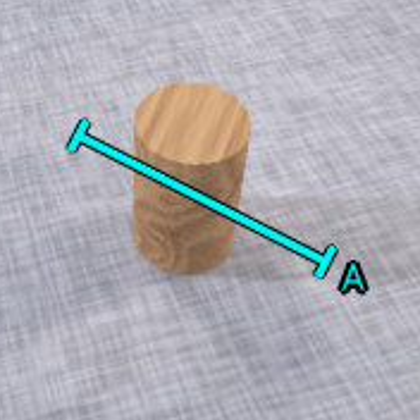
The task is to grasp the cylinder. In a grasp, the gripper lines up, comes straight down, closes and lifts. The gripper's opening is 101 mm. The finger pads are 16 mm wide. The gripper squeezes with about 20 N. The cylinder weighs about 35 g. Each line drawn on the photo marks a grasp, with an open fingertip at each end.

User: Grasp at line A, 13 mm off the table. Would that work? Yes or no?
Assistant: Yes
